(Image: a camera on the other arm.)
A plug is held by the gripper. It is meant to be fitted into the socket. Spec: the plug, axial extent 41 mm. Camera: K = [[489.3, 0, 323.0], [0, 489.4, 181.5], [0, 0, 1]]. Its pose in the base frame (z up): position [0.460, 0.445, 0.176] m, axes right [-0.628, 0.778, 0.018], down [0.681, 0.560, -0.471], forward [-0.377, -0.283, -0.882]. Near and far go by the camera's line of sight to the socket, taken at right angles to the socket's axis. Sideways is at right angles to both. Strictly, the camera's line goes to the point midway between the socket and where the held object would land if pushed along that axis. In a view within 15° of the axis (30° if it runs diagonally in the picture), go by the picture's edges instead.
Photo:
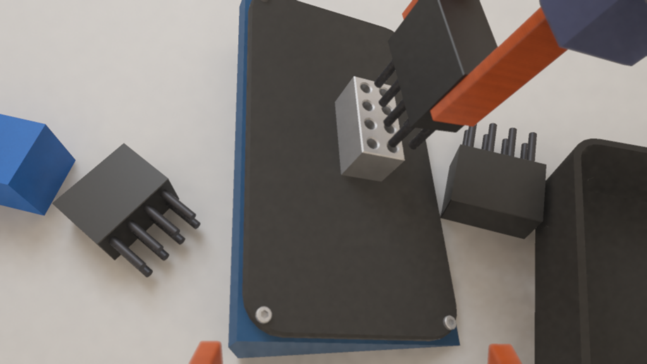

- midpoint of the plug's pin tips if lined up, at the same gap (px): (390, 103)
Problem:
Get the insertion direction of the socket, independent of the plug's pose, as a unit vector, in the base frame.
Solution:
[0.26, -0.29, -0.92]
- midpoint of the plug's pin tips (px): (394, 114)
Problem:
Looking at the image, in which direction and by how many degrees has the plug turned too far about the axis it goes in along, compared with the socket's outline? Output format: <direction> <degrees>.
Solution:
counterclockwise 6
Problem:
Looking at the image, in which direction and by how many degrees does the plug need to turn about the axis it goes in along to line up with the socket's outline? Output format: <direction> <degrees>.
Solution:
clockwise 6
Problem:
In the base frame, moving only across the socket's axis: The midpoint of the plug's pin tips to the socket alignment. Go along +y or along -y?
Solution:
-y
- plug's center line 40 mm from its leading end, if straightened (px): (469, 33)
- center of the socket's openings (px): (379, 116)
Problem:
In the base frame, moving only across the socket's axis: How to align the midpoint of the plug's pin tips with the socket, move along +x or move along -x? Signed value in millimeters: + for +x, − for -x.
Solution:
-2.6
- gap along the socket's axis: 8.1 mm
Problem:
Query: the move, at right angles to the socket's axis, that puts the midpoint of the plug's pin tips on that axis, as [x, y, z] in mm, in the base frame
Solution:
[-2.6, -3.6, 0.4]
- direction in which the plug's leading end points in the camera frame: [-0.40, 0.45, 0.80]
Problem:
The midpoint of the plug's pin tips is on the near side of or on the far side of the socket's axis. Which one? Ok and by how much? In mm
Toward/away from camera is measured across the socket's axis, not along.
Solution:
near side, 2.7 mm
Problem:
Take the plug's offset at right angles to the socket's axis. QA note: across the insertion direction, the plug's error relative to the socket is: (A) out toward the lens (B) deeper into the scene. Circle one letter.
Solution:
A
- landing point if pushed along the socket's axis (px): (382, 127)
